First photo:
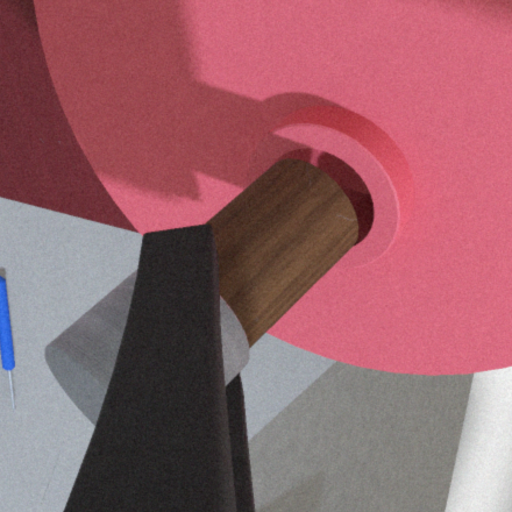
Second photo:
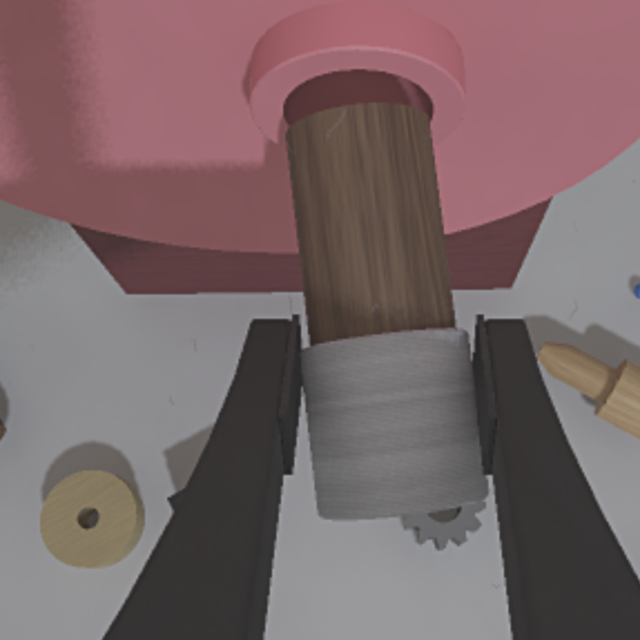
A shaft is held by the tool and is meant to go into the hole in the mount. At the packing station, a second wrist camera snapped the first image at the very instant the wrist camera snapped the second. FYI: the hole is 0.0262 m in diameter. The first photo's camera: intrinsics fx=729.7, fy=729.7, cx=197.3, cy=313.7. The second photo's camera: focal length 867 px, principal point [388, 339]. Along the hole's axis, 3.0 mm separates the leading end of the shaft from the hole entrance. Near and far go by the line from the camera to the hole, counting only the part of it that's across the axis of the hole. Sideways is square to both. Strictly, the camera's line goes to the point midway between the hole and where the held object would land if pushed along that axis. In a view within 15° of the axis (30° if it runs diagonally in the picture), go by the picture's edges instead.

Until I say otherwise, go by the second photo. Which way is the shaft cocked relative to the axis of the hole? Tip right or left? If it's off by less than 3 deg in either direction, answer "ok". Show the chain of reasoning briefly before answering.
Tip at [357, 129]
50 mm back along its center line: [393, 417]
If it were straight, that would be at [361, 413]
The difference has a component of 32.3 px right
At about 6.15 px/mm, that's 32.3 / 6.15 = 5.3 mm
Its back end leans asin(5.3 / 50) = 6° that way, so its tip points left
So: Left
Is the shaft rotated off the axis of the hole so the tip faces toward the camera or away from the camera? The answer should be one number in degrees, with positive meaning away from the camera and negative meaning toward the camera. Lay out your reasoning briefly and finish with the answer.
If it were straight, the shaft would be seen about 60° from end-on
It's seen about 72° from end-on
Its back end leans 72 - 60 = 12° away from the camera, so its tip points toward the camera
So: -12
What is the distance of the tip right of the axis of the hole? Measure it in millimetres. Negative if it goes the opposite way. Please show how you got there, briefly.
Tip at [357, 129], hole at [358, 113]
Gap along the axis ≈ 3.0 mm
Pushed straight in, it lands at [357, 114]
Its miss has a component of 1.0 px left
Scale that way ≈ 5.75 px/mm
Offset = 1.0 / 5.75 = 0.2 mm
So: -0.2
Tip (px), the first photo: [311, 207]
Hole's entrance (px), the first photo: [318, 201]
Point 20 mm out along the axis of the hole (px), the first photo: [275, 252]
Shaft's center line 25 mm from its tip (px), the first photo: [236, 276]
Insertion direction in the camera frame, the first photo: [0.54, -0.62, 0.57]
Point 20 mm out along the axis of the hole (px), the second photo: [360, 219]
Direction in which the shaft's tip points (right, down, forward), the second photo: [-0.12, -0.99, 0.08]
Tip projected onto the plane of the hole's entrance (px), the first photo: [317, 200]
